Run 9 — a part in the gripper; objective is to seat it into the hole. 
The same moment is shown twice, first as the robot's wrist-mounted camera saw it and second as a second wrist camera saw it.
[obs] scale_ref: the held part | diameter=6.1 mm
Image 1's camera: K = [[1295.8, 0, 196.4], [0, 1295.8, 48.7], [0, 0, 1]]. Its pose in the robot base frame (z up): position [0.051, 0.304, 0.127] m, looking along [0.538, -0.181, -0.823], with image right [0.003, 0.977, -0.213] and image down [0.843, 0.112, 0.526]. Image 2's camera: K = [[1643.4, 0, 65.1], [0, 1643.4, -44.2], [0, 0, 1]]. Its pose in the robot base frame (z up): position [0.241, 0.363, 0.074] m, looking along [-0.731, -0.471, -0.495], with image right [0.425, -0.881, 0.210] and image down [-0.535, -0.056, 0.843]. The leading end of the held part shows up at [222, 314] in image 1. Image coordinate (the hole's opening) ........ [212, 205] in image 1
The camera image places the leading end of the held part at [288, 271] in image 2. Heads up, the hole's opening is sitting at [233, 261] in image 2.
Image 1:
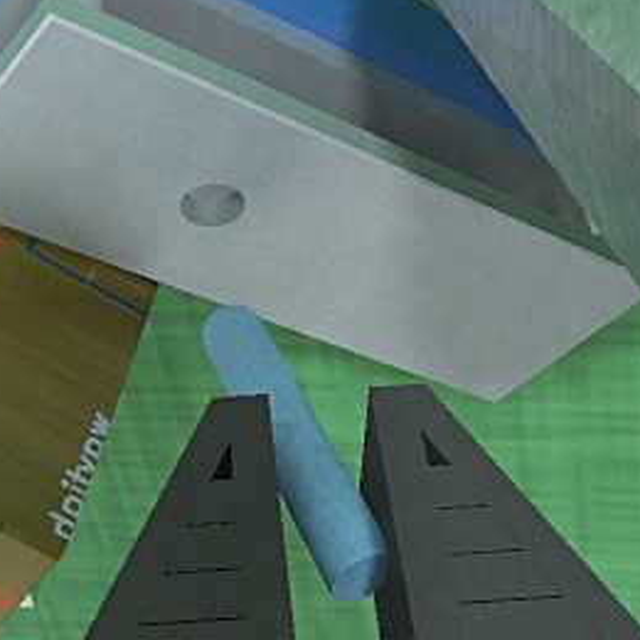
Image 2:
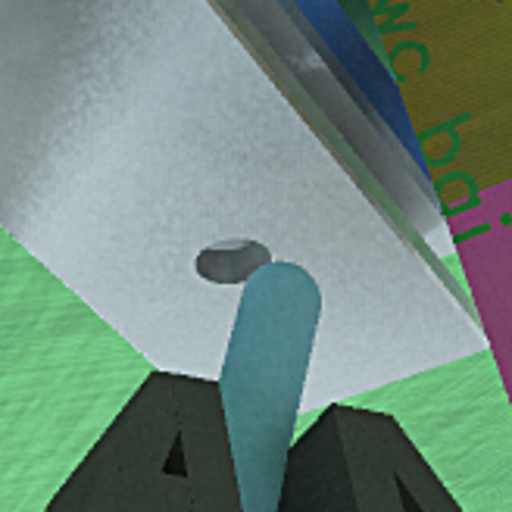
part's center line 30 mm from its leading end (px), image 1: [363, 575]
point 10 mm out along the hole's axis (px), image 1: [219, 288]
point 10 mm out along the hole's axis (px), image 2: [248, 365]
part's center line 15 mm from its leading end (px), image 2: [248, 434]
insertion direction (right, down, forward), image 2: [-0.05, -0.69, 0.72]
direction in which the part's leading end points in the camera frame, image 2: [0.29, -0.63, 0.72]
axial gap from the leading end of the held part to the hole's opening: 0.68 cm
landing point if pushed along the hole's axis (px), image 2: [276, 201]
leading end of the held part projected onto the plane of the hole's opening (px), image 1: [218, 259]

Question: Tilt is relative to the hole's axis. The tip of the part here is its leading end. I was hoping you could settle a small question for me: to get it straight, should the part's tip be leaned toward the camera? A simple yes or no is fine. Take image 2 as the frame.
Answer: Yes

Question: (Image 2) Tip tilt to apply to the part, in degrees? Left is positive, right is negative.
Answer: +19°

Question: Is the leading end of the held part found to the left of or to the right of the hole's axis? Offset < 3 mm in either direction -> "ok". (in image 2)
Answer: right

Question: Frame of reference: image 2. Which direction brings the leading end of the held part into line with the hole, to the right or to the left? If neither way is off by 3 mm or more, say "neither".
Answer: left

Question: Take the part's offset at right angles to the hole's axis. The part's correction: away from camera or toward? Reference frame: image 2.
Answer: Away from the camera.

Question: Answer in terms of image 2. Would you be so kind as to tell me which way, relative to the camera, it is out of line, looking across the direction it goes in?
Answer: Toward the camera
